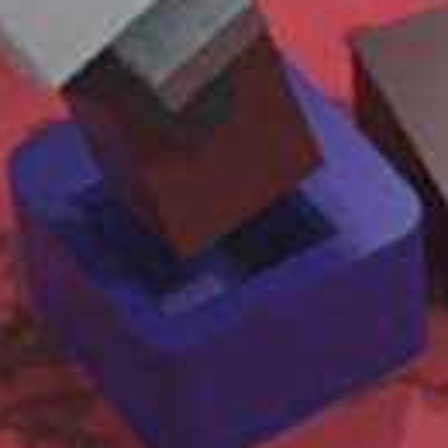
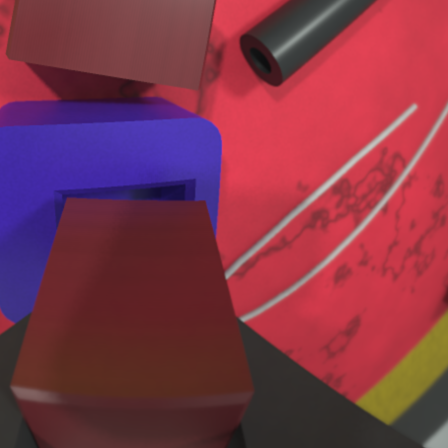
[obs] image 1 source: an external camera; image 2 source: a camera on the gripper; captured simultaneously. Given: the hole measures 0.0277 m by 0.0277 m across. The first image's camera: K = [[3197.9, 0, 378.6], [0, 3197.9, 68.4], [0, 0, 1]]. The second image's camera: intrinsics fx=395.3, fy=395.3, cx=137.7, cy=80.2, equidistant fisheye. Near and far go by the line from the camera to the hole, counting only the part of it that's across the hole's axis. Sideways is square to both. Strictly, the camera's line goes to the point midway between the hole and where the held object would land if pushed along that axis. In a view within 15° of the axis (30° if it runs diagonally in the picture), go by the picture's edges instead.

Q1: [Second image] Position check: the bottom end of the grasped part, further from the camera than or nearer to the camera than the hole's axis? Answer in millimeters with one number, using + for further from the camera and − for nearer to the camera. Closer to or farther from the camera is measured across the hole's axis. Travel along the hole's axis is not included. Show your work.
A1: The second image: tip at (135, 250), hole at (128, 248)
The first image: tip at (216, 179), hole at (201, 215)
Let g be the gap along the axis, d the offset away from the second image's camera, and s the offset to the right in the second image
s ≈ 1.2 mm
In the second image it looks 1.0 mm out along the axis: 0.54 g + 0.84 d - 0.01 s = 1.0
In the first image it looks 5.3 mm out along the axis: 0.67 g - 0.54 d - 0.51 s = 5.3
Solving: g = 6.5 mm, d = -2.9 mm
Answer: -2.9
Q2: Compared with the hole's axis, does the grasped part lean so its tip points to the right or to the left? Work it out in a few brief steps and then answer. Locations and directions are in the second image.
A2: Tip at (135, 250)
30 mm back along its center line: (132, 368)
If it were straight, that would be at (184, 346)
The difference has a component of 57.4 px to the left
At about 6.72 px/mm, that's 57.4 / 6.72 = 8.5 mm
Its back end leans asin(8.5 / 30) = 16° that way, so its tip points to the right
Answer: right
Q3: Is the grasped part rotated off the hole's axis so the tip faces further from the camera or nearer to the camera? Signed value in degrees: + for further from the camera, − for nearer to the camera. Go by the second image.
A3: -3
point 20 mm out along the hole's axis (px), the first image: (190, 128)
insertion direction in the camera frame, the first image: [0.04, 0.70, 0.72]
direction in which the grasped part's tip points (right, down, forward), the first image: [0.30, 0.75, 0.59]
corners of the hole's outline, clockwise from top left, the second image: (62, 197), (188, 186), (183, 286), (71, 302)
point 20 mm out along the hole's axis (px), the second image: (152, 300)
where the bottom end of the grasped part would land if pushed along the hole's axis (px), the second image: (128, 236)
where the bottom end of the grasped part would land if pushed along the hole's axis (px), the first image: (219, 207)
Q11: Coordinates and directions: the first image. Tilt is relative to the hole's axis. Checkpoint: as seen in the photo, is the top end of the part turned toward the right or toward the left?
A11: left
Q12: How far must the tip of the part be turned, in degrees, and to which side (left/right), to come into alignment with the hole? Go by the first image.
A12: 14 degrees, left
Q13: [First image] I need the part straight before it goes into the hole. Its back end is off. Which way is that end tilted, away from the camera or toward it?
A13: Away from the camera.
